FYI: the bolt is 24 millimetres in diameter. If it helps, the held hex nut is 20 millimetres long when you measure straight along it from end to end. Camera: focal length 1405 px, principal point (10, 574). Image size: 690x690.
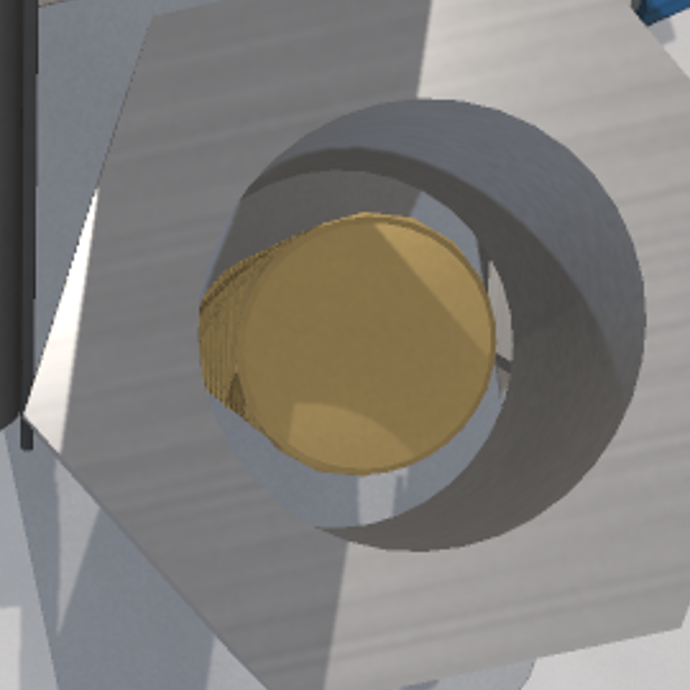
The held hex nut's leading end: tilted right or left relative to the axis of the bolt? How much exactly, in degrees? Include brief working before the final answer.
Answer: Leading end at (335, 351)
20 mm back along its center line: (420, 329)
If it were straight, that would be at (390, 358)
The difference has a component of 28.7 px right
At about 18.55 px/mm, that's 28.7 / 18.55 = 1.5 mm
Its back end leans asin(1.5 / 20) = 4° that way, so its leading end points left
Answer: left, 4 deg
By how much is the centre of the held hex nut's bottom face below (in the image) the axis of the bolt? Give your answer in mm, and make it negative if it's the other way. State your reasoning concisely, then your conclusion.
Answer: Leading end at (335, 351), bolt at (366, 347)
Gap along the axis ≈ 30.1 mm
Pushed straight on, it lands at (285, 344)
Its miss has a component of 3.4 px toward the top of the picture
Scale that way ≈ 11.29 px/mm
Offset = 3.4 / 11.29 = 0.3 mm
Answer: -0.3
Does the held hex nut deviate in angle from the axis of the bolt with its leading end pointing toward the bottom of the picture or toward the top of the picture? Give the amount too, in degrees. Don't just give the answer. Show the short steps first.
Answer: Leading end at (335, 351)
20 mm back along its center line: (420, 329)
If it were straight, that would be at (390, 358)
The difference has a component of 29.5 px toward the top of the picture
At about 18.48 px/mm, that's 29.5 / 18.48 = 1.6 mm
Its back end leans asin(1.6 / 20) = 5° that way, so its leading end points toward the bottom of the picture
Answer: down, 5 deg
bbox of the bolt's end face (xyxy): [244, 223, 490, 468]
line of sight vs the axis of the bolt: 10 deg
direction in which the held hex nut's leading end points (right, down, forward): [0.00, -0.10, 1.00]
